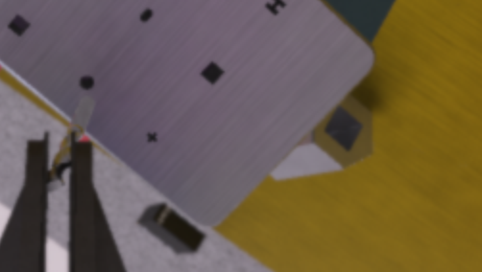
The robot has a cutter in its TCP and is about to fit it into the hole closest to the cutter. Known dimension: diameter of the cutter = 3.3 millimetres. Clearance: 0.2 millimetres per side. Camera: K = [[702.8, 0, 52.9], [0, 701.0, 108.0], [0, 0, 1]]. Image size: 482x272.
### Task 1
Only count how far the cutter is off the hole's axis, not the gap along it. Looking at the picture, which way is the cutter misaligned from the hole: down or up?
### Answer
Up
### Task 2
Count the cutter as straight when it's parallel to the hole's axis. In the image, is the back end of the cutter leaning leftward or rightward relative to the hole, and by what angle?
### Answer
Leftward, 8°
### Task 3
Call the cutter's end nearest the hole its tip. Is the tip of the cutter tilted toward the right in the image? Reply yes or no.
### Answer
yes
